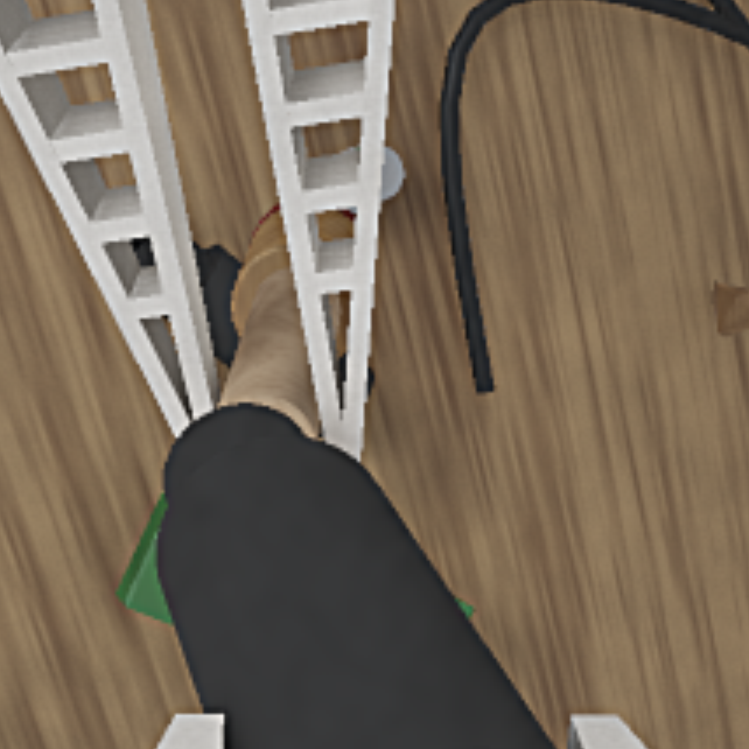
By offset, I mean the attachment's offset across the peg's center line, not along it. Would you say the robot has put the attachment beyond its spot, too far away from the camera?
No
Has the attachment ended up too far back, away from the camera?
No
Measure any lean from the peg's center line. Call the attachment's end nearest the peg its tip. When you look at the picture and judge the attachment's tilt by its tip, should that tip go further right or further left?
The tip should go further right.
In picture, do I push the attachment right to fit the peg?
Yes
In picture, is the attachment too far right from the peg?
No
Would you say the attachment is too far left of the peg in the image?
Yes
